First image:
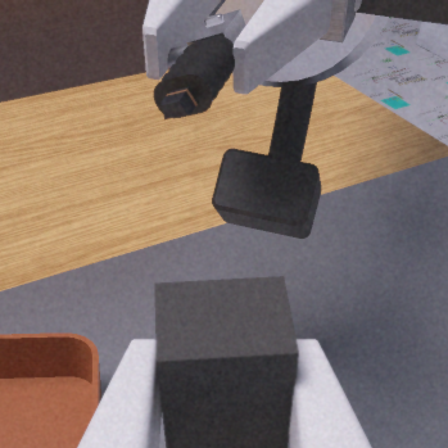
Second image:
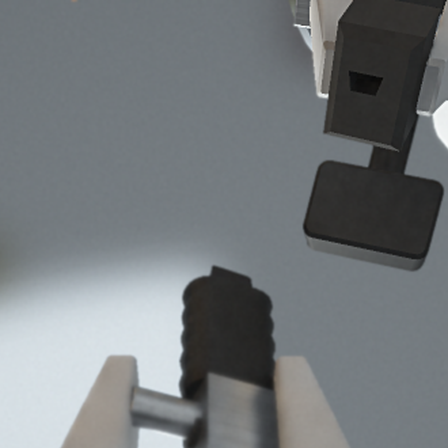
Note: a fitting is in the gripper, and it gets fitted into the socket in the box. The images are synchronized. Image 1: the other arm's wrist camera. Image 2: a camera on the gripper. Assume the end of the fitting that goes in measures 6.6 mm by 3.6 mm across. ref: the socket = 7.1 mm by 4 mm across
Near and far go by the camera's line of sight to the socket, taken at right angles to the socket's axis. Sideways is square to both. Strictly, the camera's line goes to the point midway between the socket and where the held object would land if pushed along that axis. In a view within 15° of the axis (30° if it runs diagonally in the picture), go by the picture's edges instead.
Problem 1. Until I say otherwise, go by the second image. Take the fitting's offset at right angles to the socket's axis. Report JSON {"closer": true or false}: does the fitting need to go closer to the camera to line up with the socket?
{"closer": true}

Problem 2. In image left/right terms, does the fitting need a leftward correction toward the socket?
No

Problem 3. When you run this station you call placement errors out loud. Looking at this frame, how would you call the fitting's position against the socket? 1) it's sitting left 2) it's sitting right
1

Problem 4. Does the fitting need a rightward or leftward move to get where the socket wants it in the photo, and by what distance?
Rightward, 2.8 mm

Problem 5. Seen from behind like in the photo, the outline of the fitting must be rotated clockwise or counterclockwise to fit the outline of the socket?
counterclockwise

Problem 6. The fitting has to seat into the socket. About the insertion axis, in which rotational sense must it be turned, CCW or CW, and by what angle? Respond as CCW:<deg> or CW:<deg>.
CCW:21.8

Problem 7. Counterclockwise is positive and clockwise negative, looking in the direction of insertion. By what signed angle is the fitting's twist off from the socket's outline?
-21.8°

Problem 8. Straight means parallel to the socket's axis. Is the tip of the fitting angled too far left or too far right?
Too far left

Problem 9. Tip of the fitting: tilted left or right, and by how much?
Left by 21.2°

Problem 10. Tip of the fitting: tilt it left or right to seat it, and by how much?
Right by 21.2°
